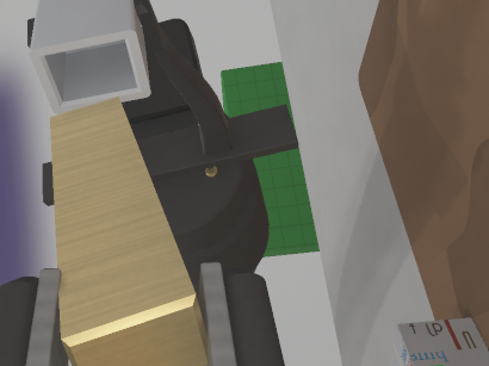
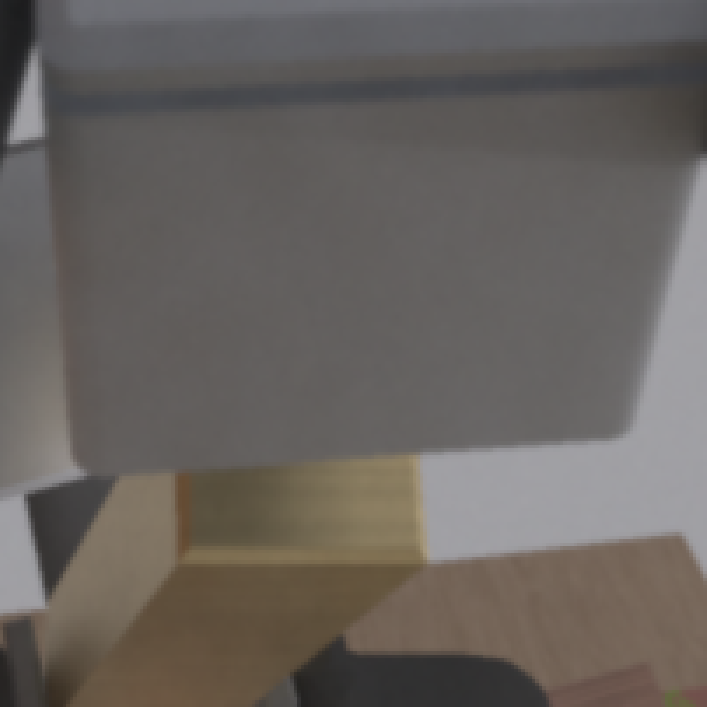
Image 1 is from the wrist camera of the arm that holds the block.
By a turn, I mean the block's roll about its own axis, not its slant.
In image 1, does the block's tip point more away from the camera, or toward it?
away

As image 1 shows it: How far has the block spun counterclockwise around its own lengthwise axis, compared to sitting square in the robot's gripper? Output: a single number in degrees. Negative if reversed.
12

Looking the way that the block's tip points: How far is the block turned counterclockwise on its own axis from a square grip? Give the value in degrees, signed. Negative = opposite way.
12

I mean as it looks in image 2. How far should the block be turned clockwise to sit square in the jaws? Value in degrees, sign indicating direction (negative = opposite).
-12
